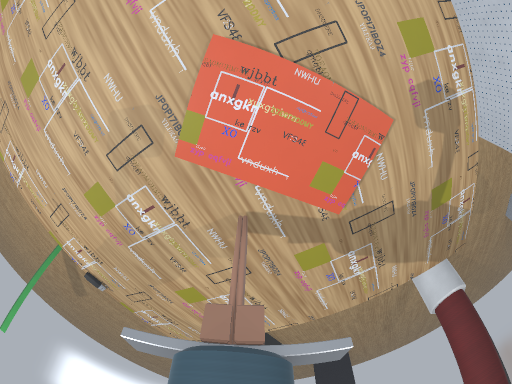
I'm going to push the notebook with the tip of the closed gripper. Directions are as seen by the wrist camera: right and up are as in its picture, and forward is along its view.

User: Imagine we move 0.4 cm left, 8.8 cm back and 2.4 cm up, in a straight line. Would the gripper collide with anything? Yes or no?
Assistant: No
